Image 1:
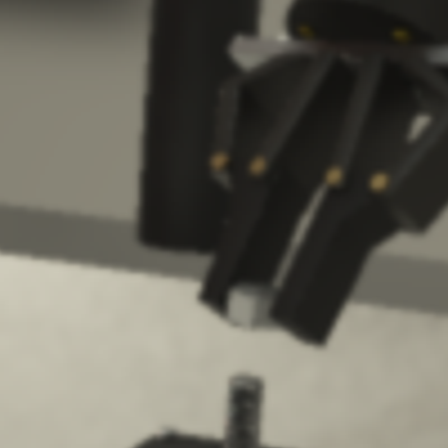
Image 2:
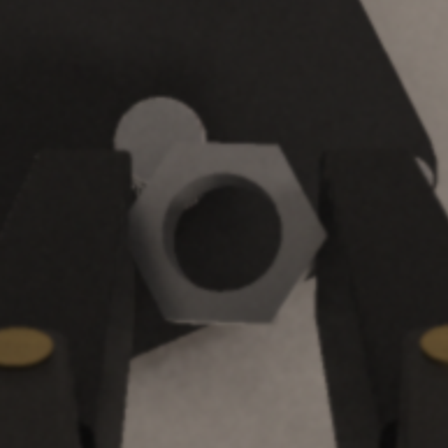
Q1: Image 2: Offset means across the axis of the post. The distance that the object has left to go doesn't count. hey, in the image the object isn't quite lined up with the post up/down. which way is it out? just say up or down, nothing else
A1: down
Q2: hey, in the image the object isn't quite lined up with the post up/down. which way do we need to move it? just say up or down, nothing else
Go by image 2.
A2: up
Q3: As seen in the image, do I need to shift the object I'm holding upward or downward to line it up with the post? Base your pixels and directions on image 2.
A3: upward
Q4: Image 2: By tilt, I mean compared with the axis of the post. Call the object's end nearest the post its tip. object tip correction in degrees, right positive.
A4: -4
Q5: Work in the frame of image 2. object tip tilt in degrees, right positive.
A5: 4
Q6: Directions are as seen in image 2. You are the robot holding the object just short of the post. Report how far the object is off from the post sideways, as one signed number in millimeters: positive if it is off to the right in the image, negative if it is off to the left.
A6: +7 mm
